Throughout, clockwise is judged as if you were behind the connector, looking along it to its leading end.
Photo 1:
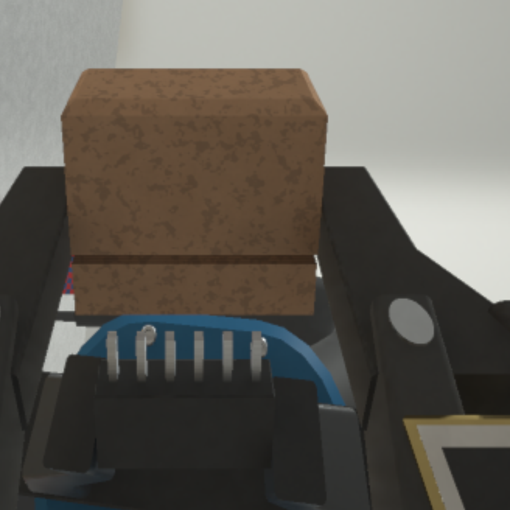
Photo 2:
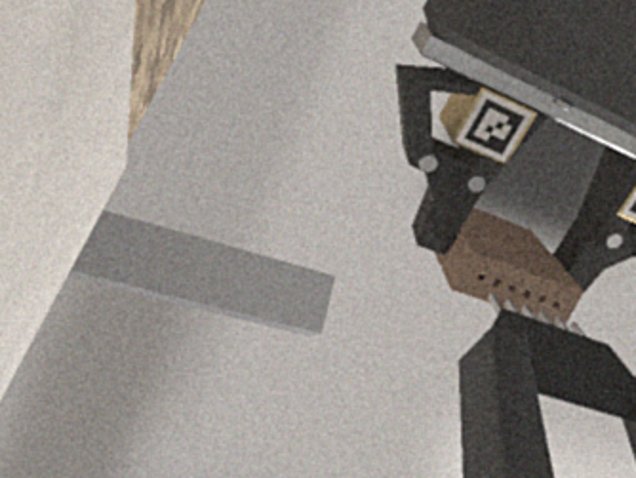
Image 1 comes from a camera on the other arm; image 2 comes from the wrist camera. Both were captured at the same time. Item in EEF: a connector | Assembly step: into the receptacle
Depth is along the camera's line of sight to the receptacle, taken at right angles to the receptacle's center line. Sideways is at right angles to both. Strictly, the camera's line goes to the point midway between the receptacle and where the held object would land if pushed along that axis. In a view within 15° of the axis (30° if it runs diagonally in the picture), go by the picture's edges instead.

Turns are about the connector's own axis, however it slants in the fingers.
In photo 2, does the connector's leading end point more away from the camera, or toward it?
away
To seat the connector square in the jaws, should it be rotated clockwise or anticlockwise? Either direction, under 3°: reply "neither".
anticlockwise
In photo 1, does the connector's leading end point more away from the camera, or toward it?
toward
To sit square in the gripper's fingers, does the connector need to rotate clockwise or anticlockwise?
anticlockwise
